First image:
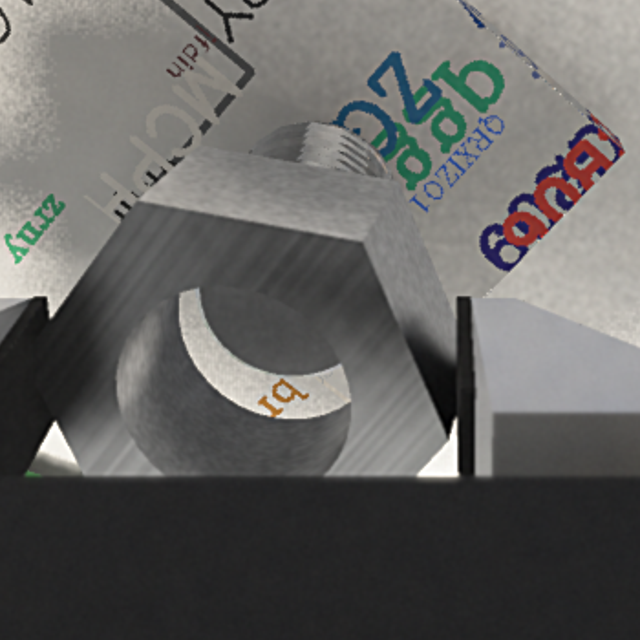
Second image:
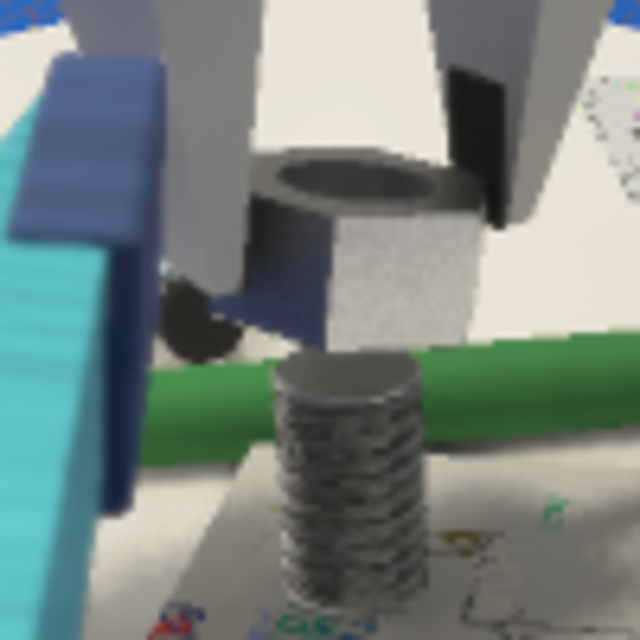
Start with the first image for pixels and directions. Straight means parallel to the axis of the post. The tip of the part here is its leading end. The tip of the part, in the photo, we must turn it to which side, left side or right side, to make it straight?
left

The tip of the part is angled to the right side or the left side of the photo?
It is angled to the right side.
